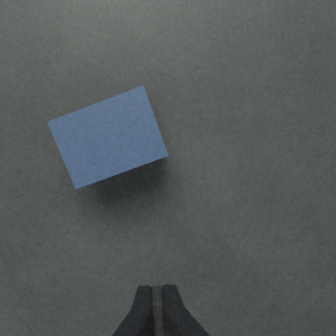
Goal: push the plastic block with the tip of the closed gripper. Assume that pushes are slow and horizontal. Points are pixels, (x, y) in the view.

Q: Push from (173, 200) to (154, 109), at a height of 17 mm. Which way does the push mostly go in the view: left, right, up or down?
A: up

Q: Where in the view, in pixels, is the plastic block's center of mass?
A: (112, 135)

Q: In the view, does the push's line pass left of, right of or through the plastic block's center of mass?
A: Right of it

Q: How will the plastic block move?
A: It slides, and turns counterclockwise by about 50° (seen from above).
